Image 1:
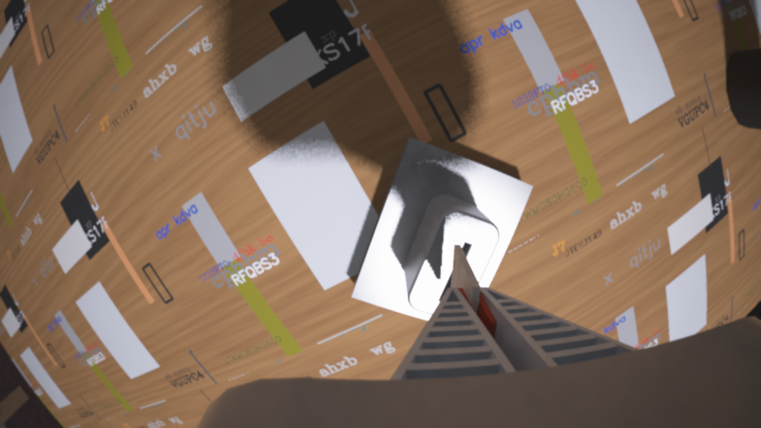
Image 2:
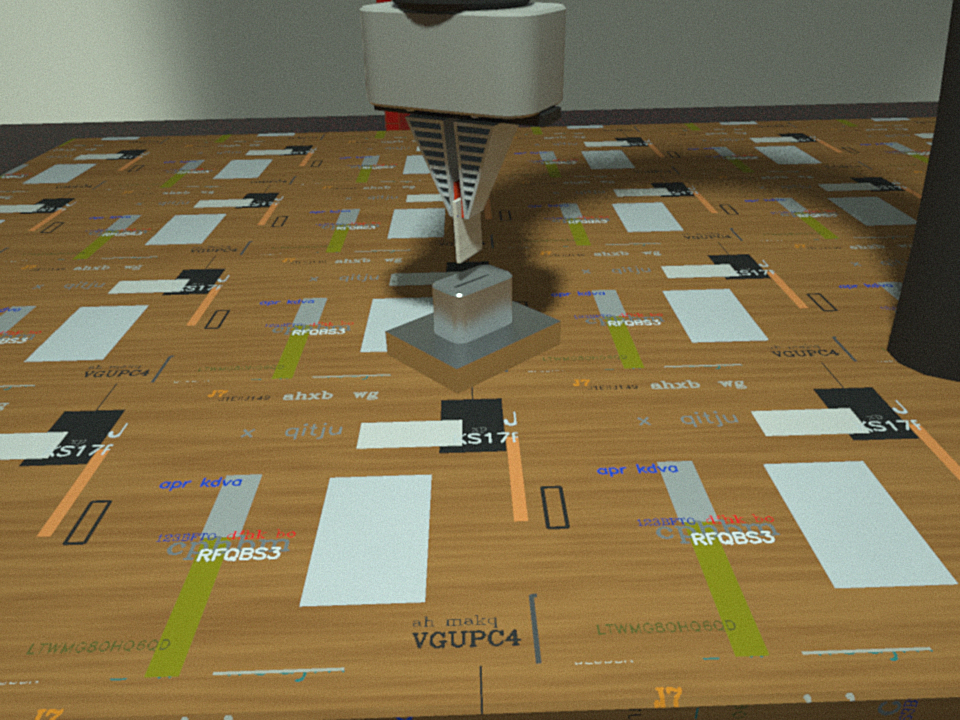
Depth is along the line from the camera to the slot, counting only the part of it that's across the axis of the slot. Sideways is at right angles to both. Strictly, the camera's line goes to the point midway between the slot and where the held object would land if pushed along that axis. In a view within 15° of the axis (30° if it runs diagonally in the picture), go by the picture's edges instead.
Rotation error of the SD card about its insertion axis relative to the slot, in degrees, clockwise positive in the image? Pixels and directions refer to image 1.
-19.4
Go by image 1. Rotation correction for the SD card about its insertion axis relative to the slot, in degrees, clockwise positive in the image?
+19.4
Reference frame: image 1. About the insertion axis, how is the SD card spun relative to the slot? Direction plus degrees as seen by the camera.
CCW 19.4°
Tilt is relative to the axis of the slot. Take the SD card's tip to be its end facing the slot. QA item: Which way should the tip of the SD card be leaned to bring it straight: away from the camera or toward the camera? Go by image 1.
The tip should be leaned 2.1° toward the camera.
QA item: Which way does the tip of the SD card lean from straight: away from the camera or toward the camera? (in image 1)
The tip leans 2.1° away from the camera.
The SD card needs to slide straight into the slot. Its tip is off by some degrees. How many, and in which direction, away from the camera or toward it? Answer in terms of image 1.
2.1 degrees, away from the camera.
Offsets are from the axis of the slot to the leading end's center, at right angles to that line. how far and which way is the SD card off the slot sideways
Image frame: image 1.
1 mm left
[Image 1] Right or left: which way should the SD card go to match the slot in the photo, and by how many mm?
Right, 1 mm
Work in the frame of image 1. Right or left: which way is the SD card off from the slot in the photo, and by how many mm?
Left, 1 mm
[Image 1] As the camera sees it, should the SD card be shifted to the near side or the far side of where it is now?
the far side
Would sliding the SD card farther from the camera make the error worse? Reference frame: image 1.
No
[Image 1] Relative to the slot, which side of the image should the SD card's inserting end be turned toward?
Left
